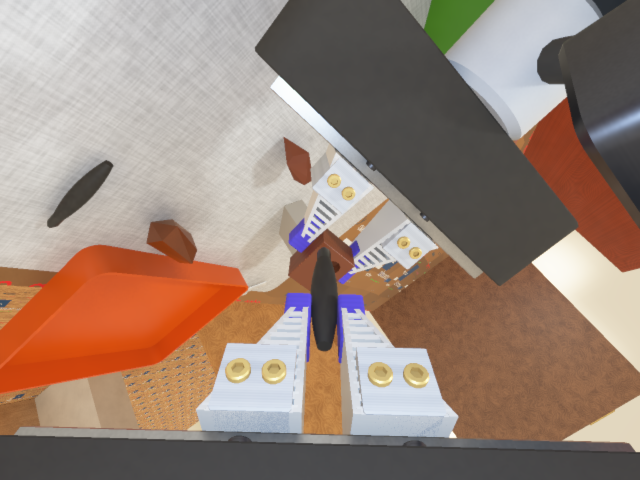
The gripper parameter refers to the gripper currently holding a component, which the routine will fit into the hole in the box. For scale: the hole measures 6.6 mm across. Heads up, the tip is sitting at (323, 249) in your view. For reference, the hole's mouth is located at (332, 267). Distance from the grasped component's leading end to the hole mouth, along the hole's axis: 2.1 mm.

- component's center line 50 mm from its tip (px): (324, 340)
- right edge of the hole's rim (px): (340, 267)
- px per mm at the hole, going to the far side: 1.8
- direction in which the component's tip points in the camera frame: [0.01, -0.53, 0.85]
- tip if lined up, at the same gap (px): (333, 270)
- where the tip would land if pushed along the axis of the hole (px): (323, 246)
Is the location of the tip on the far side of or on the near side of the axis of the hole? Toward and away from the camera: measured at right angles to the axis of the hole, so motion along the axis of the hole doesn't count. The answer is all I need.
near side
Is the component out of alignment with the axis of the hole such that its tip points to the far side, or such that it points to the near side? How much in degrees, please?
near side, 3°
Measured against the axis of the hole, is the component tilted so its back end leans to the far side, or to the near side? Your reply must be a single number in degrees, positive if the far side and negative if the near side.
3
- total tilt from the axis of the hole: 3°
